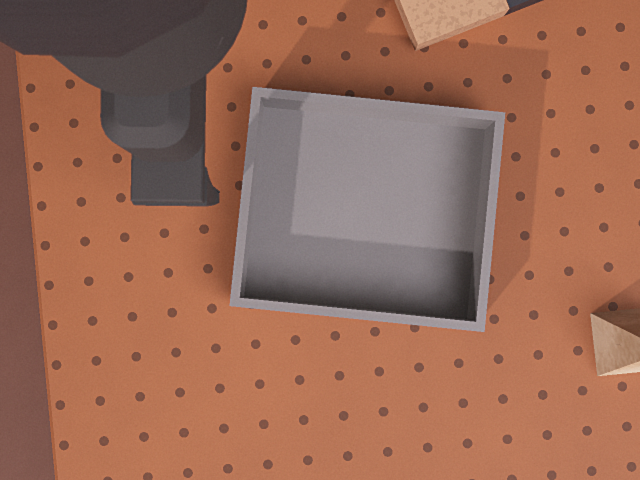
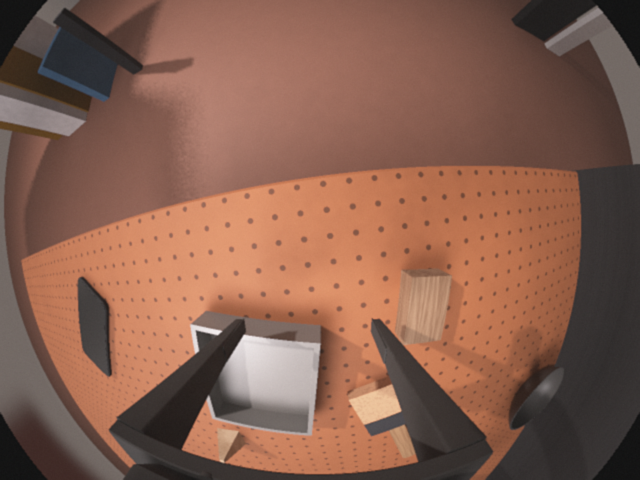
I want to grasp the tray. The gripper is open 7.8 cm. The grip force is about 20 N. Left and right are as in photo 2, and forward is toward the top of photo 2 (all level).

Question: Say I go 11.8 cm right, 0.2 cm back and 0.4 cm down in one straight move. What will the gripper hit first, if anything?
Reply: Nothing
